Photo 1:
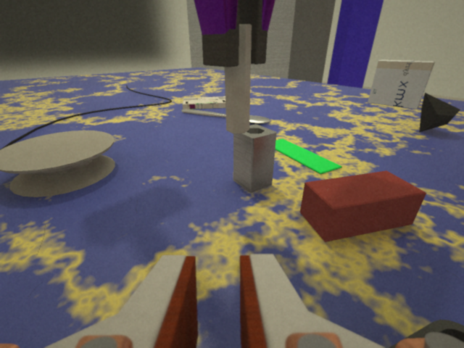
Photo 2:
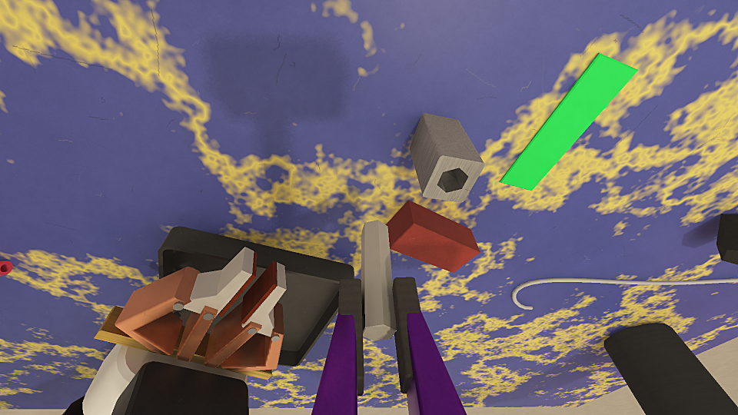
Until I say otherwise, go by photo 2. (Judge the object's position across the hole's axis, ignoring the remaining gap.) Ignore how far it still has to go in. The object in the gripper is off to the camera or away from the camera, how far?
Away from the camera, 5.6 mm.
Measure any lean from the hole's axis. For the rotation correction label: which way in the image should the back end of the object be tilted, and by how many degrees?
Right, 2°
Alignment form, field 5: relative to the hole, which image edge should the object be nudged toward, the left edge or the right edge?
Right edge
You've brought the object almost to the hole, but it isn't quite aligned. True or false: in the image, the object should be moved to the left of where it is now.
False
